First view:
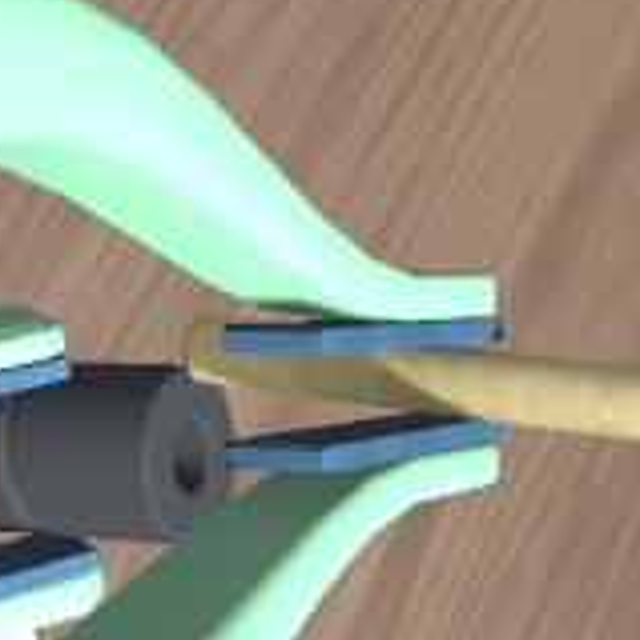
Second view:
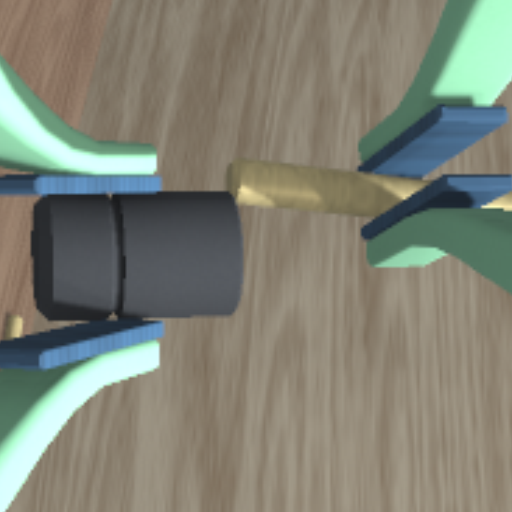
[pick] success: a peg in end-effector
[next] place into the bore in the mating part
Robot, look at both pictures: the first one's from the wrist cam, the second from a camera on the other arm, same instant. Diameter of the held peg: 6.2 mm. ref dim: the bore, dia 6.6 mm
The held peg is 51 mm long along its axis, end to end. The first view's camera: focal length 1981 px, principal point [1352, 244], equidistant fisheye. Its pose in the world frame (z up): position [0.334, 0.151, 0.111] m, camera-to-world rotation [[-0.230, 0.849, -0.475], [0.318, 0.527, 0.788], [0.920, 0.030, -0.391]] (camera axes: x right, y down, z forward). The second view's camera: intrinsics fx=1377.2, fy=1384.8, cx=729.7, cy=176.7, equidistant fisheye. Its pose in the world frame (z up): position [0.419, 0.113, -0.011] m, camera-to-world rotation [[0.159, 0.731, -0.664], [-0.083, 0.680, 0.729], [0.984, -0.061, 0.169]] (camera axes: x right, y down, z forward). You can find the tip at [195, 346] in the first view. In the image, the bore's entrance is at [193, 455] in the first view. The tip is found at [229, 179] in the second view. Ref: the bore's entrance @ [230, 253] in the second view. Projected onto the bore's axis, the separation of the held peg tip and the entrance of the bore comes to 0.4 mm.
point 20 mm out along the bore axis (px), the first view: [378, 464]
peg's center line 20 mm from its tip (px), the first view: [386, 372]
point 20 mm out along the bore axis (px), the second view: [369, 250]
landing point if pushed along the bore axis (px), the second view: [226, 179]
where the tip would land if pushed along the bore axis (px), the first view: [191, 346]
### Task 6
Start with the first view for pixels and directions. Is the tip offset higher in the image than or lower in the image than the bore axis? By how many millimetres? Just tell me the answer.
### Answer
10.0 mm higher
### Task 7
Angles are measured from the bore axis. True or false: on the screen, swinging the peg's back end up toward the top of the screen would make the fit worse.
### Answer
False
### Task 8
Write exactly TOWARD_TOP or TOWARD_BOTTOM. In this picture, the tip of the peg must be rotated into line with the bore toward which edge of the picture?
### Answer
TOWARD_BOTTOM
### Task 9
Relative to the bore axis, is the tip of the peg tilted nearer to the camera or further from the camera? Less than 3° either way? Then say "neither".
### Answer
nearer
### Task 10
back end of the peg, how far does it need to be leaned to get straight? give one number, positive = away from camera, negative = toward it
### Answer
-4°
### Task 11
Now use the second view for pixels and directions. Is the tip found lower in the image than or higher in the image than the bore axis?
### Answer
higher
